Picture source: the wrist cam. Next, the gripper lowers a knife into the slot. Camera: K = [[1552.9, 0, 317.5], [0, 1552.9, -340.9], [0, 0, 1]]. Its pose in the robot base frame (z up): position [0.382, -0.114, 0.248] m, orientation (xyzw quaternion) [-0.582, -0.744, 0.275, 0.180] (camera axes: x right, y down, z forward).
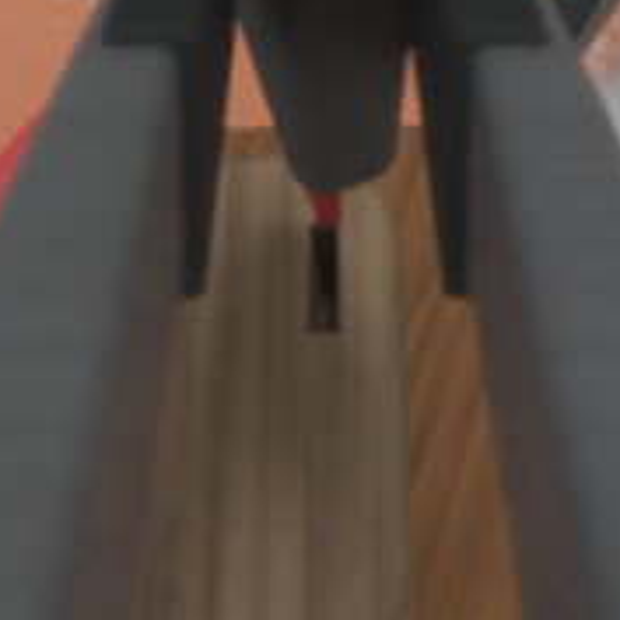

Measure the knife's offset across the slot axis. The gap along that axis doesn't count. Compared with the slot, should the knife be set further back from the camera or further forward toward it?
Further forward
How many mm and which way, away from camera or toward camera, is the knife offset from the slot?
4 mm away from the camera.
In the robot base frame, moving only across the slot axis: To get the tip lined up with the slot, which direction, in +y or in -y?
+y
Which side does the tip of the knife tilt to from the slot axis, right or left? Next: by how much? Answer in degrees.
Left, 2.6°
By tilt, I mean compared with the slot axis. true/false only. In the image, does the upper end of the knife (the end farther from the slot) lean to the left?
false
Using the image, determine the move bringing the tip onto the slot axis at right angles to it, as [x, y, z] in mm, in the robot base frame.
[4.0, 1.5, 0.0]
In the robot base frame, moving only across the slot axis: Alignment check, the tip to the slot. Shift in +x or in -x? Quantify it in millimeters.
+x, 4 mm
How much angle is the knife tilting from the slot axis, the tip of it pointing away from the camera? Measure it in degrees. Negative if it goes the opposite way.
2.6
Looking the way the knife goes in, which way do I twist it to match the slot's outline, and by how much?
Clockwise, 19.8°
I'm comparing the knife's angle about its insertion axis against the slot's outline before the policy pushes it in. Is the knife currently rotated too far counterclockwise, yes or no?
Yes.
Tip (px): (313, 199)
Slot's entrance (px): (323, 276)
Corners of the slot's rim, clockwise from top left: (309, 223), (337, 223), (338, 331), (308, 332)
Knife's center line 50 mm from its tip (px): (312, 13)
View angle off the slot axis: 16.8°
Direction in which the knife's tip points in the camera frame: [0.00, 0.59, 0.81]
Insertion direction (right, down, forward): [0.05, 0.62, 0.78]
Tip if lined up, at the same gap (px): (317, 238)
